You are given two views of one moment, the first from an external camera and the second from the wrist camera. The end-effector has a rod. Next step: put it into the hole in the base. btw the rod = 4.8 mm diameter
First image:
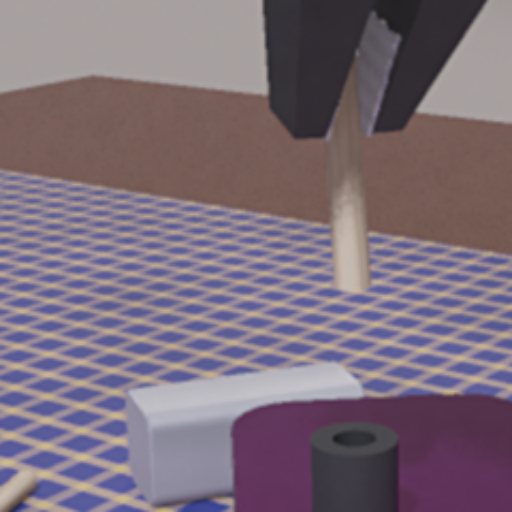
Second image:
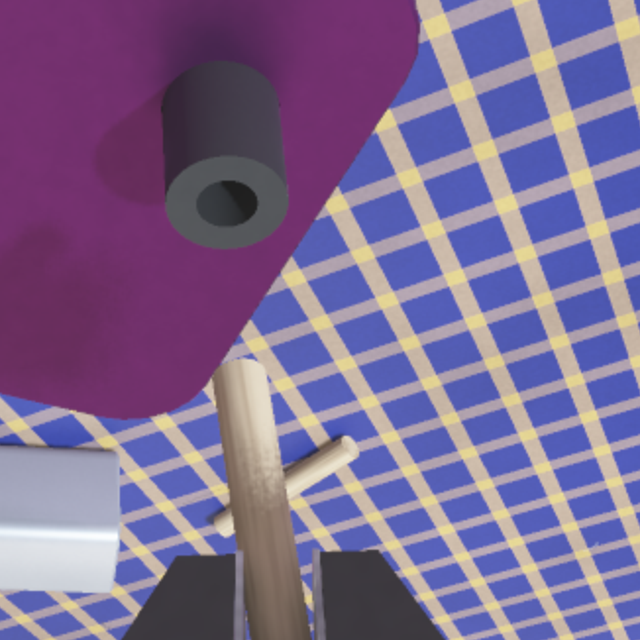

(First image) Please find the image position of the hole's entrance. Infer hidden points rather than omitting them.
(354, 438)
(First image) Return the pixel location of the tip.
(353, 285)
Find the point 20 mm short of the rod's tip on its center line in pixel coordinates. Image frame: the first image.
(342, 134)
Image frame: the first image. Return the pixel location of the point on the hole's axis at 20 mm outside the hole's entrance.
(352, 295)
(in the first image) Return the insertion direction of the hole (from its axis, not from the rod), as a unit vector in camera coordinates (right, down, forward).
[0.01, 0.96, 0.29]
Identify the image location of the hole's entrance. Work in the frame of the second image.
(227, 204)
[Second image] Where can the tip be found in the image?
(239, 376)
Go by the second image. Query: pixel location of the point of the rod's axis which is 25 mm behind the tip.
(277, 619)
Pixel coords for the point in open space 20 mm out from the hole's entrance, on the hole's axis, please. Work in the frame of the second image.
(238, 364)
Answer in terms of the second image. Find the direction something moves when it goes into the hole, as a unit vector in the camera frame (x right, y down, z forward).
[-0.07, -0.86, 0.51]
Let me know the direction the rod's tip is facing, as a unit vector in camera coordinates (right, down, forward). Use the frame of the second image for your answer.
[-0.14, -0.85, 0.51]
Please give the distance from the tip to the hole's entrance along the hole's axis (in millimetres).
21.5 mm
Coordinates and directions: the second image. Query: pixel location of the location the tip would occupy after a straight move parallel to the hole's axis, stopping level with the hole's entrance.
(227, 203)
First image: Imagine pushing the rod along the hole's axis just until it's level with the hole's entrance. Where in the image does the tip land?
(354, 438)
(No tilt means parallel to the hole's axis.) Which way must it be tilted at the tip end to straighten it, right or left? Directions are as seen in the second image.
right
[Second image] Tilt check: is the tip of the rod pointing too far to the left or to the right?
left
